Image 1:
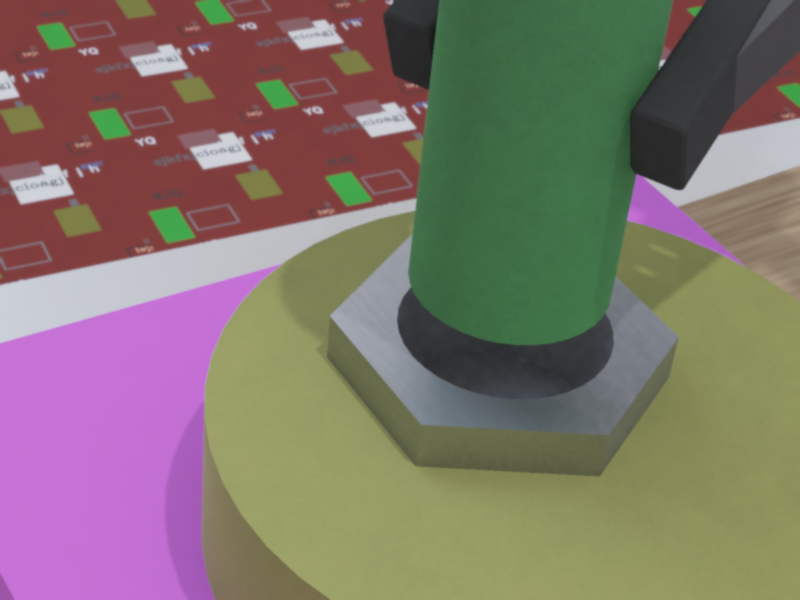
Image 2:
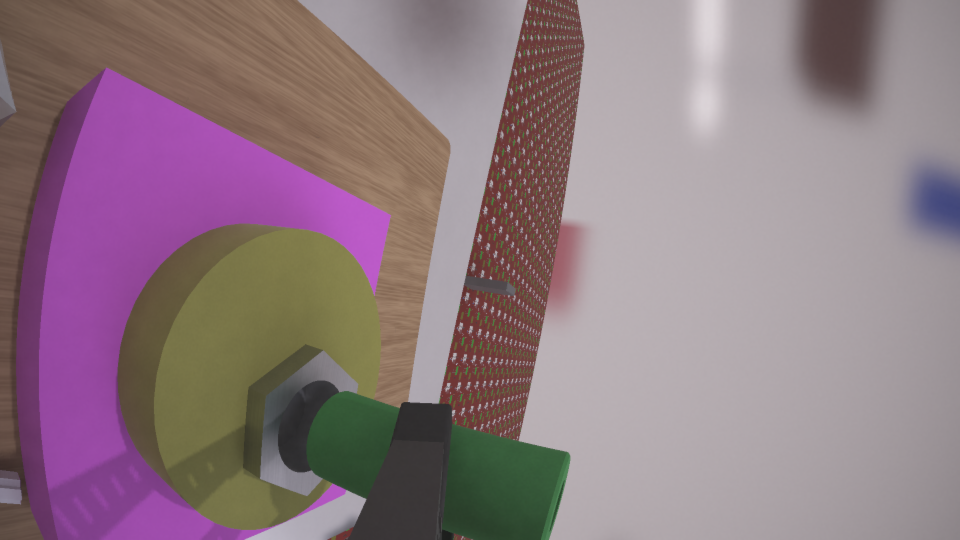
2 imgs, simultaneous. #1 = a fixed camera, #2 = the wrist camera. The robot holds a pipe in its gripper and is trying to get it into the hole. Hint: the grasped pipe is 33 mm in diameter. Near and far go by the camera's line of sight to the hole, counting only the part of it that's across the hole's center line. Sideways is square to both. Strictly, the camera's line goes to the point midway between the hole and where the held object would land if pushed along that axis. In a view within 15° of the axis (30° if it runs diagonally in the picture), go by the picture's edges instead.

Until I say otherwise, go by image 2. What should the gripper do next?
It's lined up and straight, so push it straight in.
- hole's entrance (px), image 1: [505, 326]
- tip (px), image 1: [509, 279]
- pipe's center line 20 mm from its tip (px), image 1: [526, 176]
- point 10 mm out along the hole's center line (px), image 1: [513, 278]
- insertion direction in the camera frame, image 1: [-0.09, 0.79, 0.61]
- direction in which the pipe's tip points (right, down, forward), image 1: [-0.09, 0.79, 0.61]
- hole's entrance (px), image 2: [313, 427]
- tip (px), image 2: [337, 435]
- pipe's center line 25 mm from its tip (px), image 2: [398, 459]
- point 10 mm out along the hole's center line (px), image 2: [334, 436]
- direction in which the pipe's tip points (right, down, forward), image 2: [-0.93, -0.13, 0.34]
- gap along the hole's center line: 10.7 mm
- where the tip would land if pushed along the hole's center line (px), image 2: [315, 425]
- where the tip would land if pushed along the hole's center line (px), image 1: [501, 330]

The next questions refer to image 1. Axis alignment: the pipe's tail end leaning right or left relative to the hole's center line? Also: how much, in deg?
0 degrees
